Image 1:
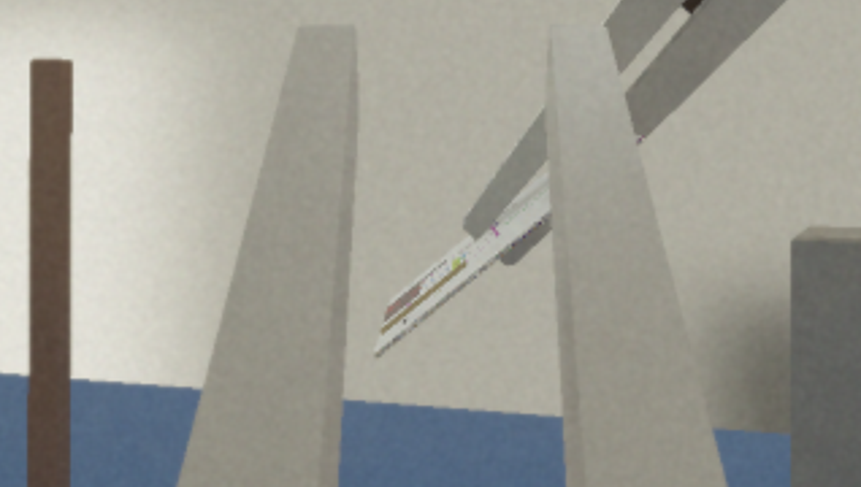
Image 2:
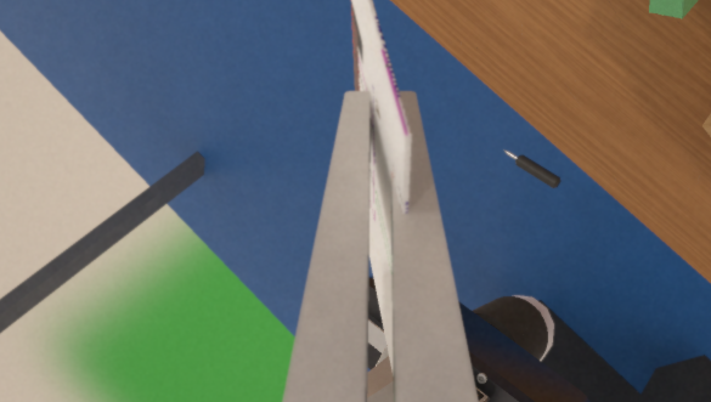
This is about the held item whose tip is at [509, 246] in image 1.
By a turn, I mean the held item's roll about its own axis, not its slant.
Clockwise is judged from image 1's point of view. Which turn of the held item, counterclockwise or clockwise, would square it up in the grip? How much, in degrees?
10° counterclockwise
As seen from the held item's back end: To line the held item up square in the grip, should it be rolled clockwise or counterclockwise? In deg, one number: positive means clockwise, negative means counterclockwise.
10
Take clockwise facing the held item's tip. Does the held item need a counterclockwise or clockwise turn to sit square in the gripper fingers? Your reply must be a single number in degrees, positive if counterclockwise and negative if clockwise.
10
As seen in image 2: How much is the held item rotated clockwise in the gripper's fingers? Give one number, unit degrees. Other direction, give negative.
-10
